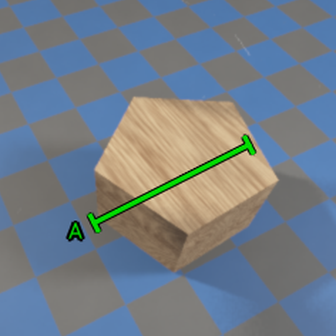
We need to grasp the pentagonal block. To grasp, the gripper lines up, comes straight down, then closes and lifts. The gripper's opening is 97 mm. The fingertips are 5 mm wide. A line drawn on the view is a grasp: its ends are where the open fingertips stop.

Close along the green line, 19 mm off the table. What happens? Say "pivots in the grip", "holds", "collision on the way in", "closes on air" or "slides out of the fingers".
holds
